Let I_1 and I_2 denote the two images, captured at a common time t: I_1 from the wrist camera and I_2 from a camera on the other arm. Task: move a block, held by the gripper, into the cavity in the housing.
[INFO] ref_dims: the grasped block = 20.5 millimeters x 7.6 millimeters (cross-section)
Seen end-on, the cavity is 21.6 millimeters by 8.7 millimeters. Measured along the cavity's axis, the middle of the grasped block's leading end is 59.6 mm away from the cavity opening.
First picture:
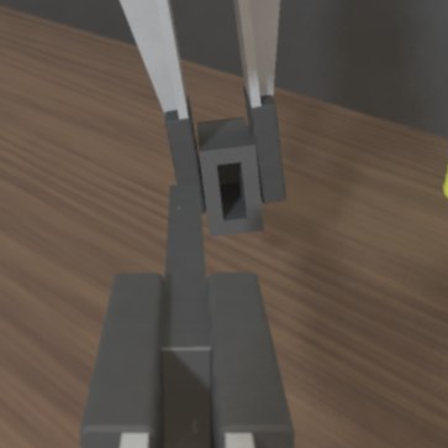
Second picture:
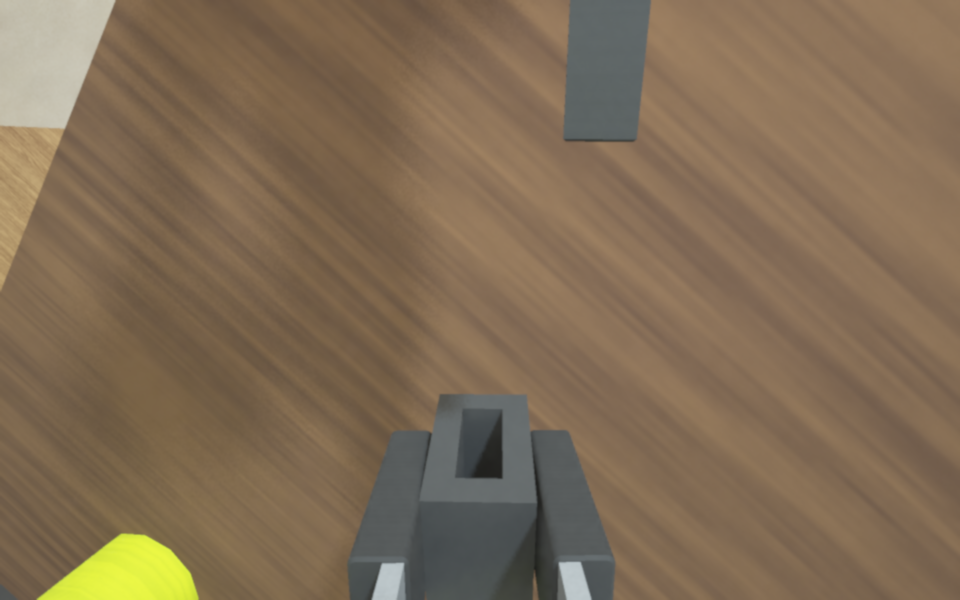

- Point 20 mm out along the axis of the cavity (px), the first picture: (236, 213)
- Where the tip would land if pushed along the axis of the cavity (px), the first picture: (184, 154)
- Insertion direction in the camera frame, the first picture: [0.01, -0.26, 0.97]
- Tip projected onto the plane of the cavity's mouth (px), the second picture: (567, 502)
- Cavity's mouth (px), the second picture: (480, 440)
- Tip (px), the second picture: (594, 134)
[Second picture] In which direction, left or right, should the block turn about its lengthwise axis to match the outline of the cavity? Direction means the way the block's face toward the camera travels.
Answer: Right
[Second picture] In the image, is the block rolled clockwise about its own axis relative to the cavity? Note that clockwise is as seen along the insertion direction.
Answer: Yes
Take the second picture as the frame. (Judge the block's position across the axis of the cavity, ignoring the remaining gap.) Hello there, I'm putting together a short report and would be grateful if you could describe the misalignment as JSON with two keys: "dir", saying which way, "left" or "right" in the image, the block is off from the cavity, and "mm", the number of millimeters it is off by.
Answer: {"dir": "right", "mm": 16}
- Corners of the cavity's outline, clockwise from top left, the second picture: (462, 408), (502, 408), (503, 478), (454, 478)
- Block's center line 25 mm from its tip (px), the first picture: (185, 266)
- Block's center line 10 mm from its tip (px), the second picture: (600, 44)
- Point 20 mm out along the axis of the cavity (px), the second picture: (479, 351)
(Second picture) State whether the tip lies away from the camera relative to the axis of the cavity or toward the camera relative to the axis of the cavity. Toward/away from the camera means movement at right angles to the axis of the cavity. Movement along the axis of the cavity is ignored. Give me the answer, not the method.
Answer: Toward
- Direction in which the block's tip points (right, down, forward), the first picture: [0.01, -0.26, 0.97]
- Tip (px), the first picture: (185, 221)
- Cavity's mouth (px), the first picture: (232, 191)
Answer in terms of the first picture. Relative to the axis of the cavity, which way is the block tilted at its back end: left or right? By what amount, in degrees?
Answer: 0.0°
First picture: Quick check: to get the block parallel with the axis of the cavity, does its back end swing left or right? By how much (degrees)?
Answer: 0.0°
